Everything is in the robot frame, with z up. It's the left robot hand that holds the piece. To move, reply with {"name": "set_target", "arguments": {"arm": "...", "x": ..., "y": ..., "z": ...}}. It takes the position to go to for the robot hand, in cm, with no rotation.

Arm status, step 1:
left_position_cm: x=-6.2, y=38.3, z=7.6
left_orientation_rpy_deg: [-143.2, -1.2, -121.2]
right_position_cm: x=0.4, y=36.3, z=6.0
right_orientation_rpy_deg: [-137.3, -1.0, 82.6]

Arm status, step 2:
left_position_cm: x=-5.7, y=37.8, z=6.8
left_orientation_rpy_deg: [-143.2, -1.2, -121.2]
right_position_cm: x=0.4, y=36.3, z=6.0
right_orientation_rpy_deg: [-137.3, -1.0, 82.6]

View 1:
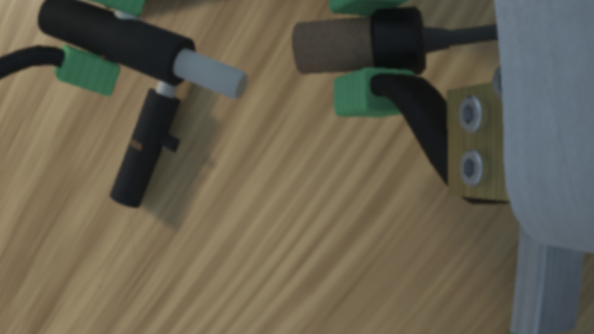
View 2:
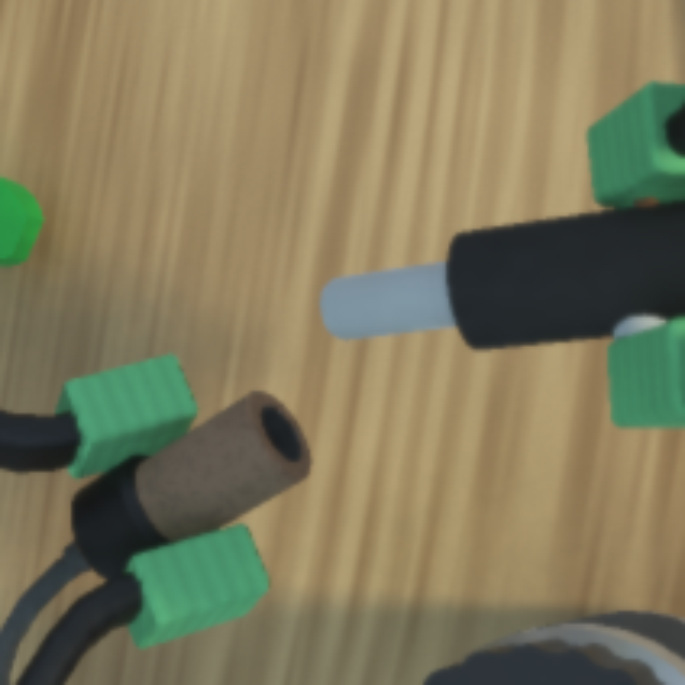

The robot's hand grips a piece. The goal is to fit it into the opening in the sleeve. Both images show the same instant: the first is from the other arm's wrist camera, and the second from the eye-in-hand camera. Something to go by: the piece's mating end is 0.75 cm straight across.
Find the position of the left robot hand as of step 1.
x=-6.2, y=38.3, z=7.6
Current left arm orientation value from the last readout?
[-143.2, -1.2, -121.2]
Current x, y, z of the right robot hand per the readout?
x=0.4, y=36.3, z=6.0
